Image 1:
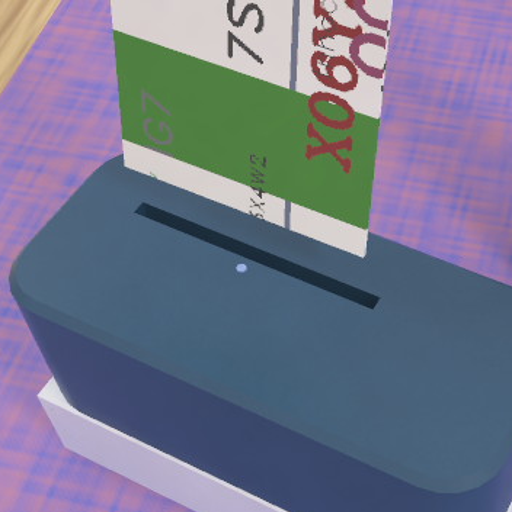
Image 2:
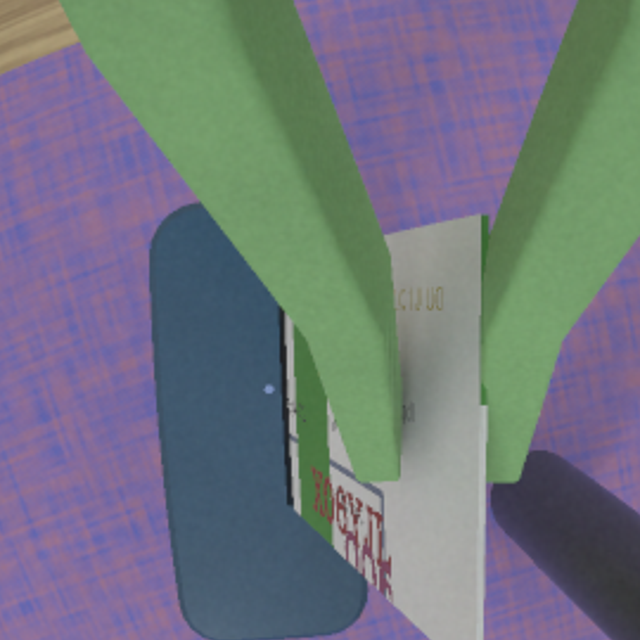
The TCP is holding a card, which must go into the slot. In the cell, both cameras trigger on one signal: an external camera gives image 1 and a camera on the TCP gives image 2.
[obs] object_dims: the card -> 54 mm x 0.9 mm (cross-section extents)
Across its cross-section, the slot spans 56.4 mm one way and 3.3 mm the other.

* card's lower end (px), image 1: (240, 209)
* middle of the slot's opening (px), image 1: (253, 253)
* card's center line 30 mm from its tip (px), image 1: (241, 68)
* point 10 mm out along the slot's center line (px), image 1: (247, 220)
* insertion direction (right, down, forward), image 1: [0.01, 0.56, 0.83]
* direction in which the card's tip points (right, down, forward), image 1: [-0.09, 0.73, 0.67]
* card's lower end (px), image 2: (289, 387)
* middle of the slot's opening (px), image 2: (288, 388)
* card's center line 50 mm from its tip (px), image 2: (369, 418)
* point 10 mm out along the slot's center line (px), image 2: (288, 393)
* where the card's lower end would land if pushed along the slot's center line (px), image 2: (289, 381)
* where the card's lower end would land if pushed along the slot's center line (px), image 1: (247, 249)

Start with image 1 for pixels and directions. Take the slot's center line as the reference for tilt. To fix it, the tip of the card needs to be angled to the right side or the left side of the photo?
It needs to be angled to the right side.

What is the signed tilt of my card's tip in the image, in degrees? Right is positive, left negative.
-8°

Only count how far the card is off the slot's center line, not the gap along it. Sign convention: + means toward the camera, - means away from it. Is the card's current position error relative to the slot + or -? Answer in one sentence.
The error is -.

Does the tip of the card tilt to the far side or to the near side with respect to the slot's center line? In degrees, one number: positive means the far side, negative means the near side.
-12

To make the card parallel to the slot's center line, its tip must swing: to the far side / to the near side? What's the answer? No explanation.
far side

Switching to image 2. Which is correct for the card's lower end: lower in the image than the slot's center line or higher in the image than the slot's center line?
higher

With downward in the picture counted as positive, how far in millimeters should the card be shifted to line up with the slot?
+2 mm
